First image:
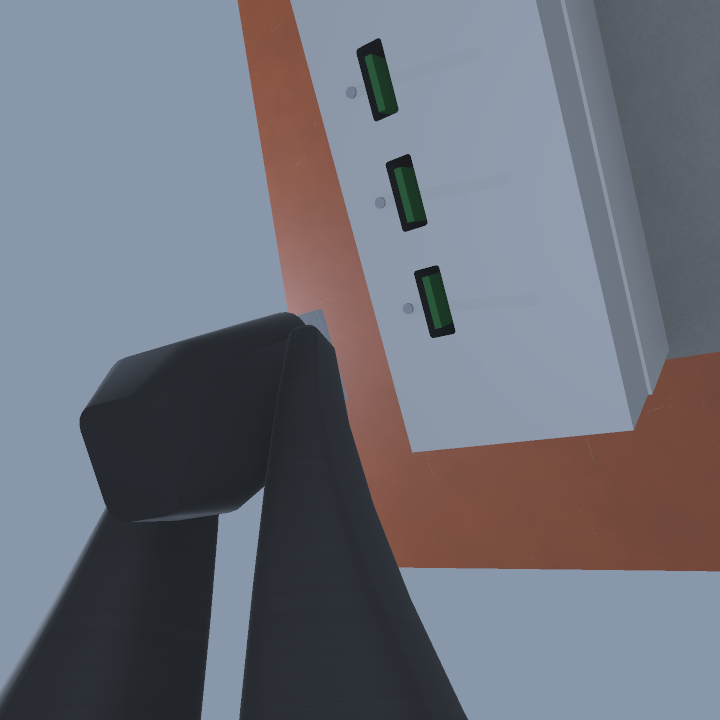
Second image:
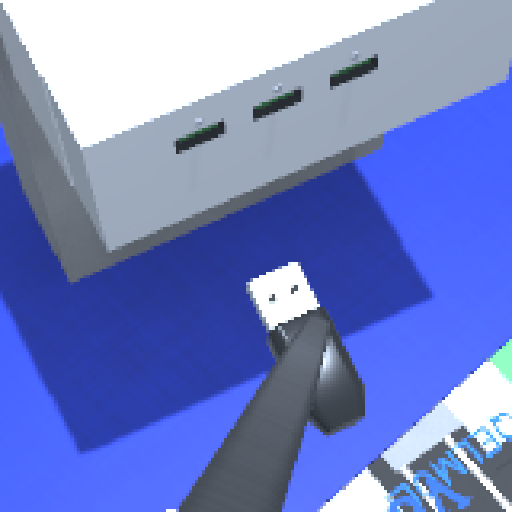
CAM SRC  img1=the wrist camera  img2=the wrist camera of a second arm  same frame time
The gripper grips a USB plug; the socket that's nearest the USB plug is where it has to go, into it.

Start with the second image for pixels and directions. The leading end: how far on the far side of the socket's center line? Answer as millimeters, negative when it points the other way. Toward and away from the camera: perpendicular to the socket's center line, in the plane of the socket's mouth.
+0.5

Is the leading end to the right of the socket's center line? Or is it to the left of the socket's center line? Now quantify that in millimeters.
left, 1.3 mm

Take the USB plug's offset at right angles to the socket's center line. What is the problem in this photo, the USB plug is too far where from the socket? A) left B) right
A

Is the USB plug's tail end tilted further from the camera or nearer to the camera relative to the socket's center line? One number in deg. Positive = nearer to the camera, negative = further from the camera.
-11.9

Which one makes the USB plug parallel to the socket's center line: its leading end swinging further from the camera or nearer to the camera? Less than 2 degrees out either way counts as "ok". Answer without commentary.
further
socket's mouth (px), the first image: (434, 302)
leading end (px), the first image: (319, 358)
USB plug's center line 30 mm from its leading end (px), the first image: (186, 429)
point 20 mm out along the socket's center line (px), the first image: (382, 322)
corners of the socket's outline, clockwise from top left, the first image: (413, 271), (438, 264), (456, 333), (430, 338)
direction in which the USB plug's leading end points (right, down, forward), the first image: [0.30, -0.20, 0.93]
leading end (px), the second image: (271, 274)
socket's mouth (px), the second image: (200, 137)
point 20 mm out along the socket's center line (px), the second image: (238, 203)
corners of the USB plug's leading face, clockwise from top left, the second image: (247, 282), (296, 260), (295, 267), (246, 289)
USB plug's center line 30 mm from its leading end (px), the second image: (330, 396)
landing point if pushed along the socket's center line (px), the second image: (195, 141)
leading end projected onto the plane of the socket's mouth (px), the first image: (440, 307)

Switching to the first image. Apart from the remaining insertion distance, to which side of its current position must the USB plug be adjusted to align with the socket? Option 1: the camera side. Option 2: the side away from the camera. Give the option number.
2
